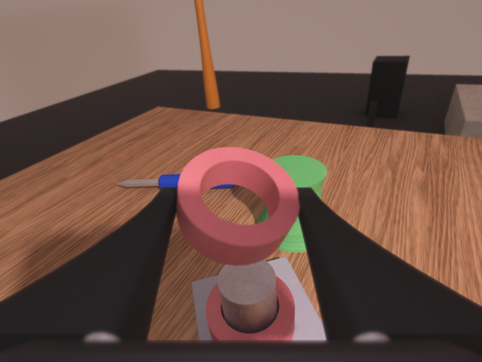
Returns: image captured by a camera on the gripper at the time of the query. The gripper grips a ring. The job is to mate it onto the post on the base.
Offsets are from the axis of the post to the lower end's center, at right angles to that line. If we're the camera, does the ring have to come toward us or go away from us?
toward us
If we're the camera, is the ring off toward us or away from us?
away from us
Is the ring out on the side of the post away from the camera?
Yes
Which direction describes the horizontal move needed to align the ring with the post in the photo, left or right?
Right
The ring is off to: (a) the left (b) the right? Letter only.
a
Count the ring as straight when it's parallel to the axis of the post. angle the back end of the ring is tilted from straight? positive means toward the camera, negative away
+19°
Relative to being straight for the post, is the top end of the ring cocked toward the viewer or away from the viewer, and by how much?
Toward the viewer, 19°
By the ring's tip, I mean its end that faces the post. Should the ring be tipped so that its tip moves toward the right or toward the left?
Its tip should move toward the right.
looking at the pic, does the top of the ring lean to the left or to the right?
right
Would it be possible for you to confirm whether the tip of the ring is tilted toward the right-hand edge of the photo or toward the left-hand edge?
It is tilted toward the left-hand edge.
